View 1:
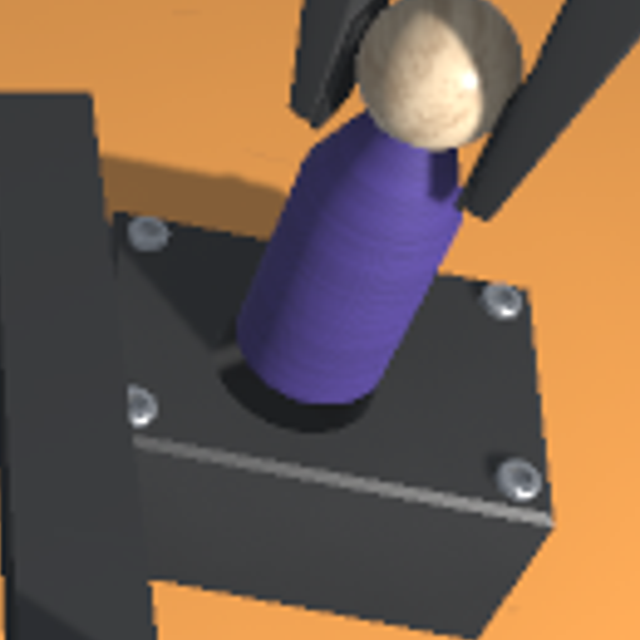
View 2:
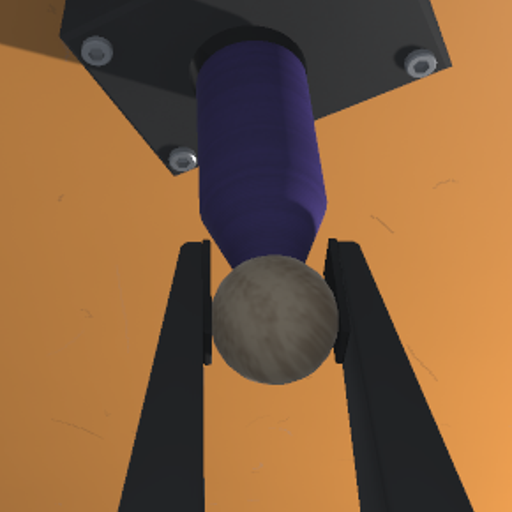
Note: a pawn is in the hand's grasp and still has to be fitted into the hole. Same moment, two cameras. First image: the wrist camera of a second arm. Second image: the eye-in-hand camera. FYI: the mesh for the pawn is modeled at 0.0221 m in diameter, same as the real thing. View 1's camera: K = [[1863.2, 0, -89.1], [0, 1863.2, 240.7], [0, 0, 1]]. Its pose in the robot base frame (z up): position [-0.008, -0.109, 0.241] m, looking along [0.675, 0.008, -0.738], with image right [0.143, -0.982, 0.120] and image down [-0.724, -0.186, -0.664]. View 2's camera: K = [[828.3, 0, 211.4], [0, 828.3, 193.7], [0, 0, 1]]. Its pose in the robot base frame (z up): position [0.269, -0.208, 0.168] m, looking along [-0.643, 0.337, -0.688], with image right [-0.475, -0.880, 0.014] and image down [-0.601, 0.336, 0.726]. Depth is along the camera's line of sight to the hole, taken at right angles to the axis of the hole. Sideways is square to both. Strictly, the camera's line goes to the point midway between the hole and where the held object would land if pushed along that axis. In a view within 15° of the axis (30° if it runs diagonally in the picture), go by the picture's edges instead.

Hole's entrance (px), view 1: (295, 366)
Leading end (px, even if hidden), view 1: (309, 344)
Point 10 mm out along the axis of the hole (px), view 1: (314, 323)
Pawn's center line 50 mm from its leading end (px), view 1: (422, 103)
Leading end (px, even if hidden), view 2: (251, 83)
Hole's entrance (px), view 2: (247, 74)
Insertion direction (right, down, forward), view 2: [-0.01, -0.73, 0.69]
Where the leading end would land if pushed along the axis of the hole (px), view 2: (250, 70)
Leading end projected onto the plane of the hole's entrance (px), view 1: (301, 363)

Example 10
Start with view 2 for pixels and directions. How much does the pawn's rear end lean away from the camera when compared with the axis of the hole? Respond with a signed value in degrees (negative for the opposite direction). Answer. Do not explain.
1

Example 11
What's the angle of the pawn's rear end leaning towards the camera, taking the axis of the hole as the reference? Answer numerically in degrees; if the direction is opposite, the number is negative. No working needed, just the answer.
-1

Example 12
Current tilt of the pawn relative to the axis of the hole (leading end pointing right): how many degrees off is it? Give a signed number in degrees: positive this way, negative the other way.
-1

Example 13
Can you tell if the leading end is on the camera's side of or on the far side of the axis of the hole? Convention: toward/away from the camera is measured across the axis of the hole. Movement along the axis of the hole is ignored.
Camera's side

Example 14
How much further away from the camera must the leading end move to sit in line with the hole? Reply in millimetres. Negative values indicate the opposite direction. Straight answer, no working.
1.2

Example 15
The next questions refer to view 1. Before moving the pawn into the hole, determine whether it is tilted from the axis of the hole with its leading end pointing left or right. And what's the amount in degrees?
Left, 1°

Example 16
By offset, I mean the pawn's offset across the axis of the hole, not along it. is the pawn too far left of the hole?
no

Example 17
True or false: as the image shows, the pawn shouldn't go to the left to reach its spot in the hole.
False
